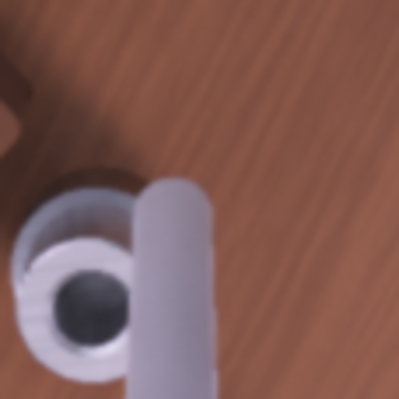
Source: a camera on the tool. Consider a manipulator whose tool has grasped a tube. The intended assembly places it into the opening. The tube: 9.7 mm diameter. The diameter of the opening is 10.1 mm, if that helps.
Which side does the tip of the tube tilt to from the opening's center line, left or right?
left
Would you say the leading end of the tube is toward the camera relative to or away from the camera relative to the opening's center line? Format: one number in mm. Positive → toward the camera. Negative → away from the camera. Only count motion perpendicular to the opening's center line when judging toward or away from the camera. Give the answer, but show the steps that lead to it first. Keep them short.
Tip at (172, 214), opening at (90, 313)
Gap along the axis ≈ 2.6 mm
Pushed straight in, it lands at (173, 208)
Its miss has a component of 115.2 px toward the camera
Scale that way ≈ 7.55 px/mm
Offset = 115.2 / 7.55 = 15.3 mm
So: 15.3
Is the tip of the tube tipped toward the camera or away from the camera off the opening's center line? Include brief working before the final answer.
Tip at (172, 214)
30 mm back along its center line: (171, 324)
If it were straight, that would be at (167, 293)
The difference has a component of 30.3 px away from the camera
At about 8.52 px/mm, that's 30.3 / 8.52 = 3.6 mm
Its tail end leans asin(3.6 / 30) = 7° that way, so its tip points toward the camera
So: toward
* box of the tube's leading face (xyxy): [134, 177, 211, 250]
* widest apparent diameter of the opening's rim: 78 px
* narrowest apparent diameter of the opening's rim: 73 px
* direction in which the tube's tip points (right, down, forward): [0.02, -0.58, 0.81]
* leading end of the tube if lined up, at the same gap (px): (89, 320)
